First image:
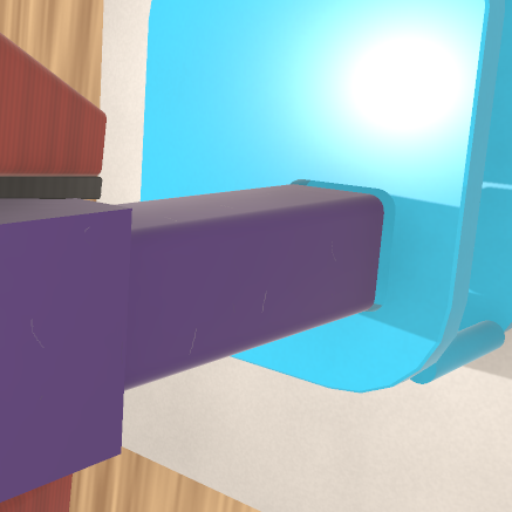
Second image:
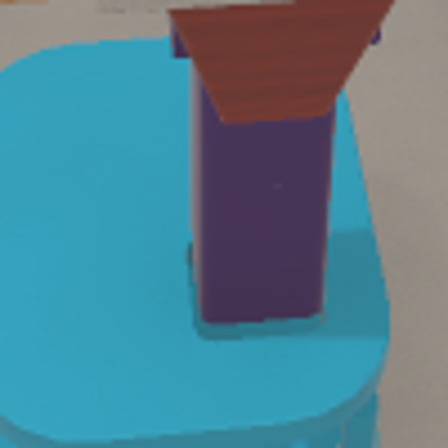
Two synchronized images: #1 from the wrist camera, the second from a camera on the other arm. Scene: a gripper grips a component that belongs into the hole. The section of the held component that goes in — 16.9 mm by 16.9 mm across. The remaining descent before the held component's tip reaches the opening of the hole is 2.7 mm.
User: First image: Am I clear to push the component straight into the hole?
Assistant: Yes. It's lined up and straight, so slide it straight in.

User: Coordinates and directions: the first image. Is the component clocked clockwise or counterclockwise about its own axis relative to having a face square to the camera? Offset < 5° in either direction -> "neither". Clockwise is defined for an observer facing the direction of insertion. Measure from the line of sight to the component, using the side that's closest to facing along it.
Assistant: clockwise

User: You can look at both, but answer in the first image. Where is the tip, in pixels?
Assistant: (325, 246)

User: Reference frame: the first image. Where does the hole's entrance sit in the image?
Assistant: (333, 244)

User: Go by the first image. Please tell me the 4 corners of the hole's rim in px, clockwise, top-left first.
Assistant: (286, 177), (397, 191), (384, 316), (277, 290)

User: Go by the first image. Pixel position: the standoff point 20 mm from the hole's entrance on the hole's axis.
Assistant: (253, 260)

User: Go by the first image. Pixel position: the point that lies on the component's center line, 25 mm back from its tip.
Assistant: (219, 269)

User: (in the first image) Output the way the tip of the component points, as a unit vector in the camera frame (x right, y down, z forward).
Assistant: [0.73, -0.12, 0.67]

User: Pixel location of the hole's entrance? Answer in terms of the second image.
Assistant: (254, 284)

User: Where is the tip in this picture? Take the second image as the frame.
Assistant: (256, 271)

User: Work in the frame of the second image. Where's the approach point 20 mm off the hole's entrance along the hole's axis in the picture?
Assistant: (256, 188)

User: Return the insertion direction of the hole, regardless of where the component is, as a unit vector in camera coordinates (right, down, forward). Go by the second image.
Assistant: [-0.03, 0.76, 0.65]

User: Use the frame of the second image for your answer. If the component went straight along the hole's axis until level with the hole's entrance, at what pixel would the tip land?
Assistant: (256, 283)

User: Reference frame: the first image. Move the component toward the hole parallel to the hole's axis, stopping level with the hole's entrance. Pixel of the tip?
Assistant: (335, 244)
